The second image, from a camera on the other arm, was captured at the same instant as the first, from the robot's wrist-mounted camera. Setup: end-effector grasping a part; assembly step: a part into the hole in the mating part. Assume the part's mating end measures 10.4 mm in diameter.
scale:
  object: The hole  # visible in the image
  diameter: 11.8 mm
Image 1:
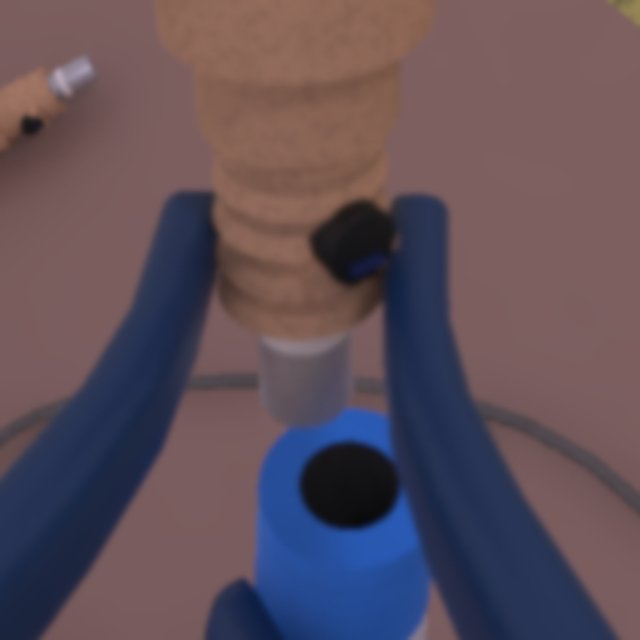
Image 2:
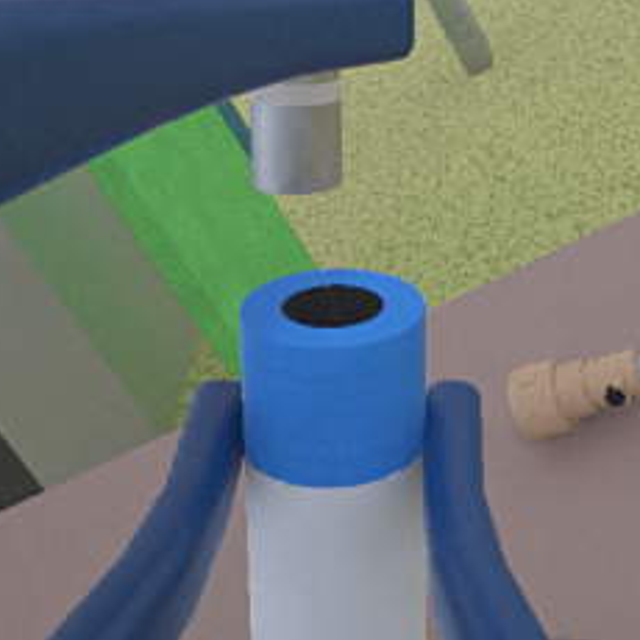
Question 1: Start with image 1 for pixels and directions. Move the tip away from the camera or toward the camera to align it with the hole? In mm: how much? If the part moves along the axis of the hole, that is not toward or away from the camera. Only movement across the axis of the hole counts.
Toward, 0.5 mm
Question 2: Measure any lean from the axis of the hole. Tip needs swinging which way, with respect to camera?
Away from the camera.
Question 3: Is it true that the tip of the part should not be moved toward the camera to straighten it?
Yes
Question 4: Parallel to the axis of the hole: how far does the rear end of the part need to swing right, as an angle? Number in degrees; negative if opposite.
+4
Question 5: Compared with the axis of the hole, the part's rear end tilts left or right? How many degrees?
Left, 4°
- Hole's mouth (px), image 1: (350, 484)
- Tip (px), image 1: (306, 393)
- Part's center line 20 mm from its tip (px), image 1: (302, 244)
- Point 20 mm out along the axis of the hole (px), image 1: (359, 353)
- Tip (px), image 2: (298, 184)
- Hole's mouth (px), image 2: (333, 305)
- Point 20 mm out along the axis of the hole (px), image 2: (329, 137)
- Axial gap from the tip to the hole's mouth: 13.2 mm
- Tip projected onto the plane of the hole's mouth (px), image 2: (300, 291)
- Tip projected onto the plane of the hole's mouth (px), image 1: (301, 478)
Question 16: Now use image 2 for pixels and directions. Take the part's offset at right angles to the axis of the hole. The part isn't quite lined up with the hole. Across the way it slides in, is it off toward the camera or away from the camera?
away
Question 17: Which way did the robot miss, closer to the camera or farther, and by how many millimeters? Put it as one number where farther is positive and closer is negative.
+4.2 mm
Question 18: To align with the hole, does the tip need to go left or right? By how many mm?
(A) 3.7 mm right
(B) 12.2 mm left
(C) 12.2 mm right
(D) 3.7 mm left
A
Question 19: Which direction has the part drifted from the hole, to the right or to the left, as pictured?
It has drifted to the left.
